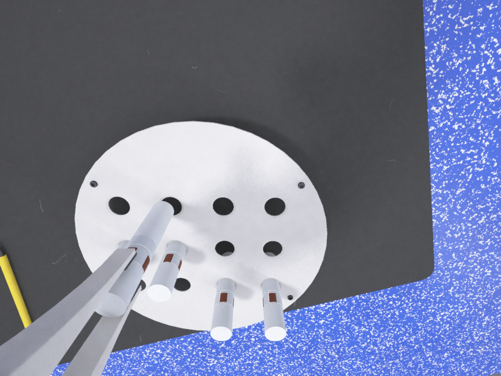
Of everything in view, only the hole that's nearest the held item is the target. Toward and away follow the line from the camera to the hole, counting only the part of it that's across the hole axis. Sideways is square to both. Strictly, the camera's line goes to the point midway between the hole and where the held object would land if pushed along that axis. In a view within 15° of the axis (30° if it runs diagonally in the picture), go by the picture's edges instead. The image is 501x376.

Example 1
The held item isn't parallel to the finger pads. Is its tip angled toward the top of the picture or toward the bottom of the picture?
Up

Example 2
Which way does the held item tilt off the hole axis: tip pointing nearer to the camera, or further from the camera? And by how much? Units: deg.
Nearer, 1°

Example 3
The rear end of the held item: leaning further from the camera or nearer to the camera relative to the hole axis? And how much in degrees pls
Further, 1°

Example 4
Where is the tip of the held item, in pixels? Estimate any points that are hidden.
(163, 209)

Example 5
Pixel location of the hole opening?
(170, 206)

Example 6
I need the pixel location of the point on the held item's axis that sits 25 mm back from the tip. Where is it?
(152, 228)

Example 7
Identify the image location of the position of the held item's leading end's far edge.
(159, 216)

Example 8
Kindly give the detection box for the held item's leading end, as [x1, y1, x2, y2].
[153, 201, 173, 217]

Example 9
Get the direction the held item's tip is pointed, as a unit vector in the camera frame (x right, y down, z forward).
[0.00, -0.43, 0.90]

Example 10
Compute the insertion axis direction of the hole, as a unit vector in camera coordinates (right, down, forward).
[-0.01, -0.42, 0.91]

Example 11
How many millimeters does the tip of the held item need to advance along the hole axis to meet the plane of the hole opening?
7.3 mm

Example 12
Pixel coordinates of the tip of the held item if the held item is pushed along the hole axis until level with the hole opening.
(166, 205)

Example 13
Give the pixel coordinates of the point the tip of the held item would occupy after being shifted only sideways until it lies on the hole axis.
(168, 211)
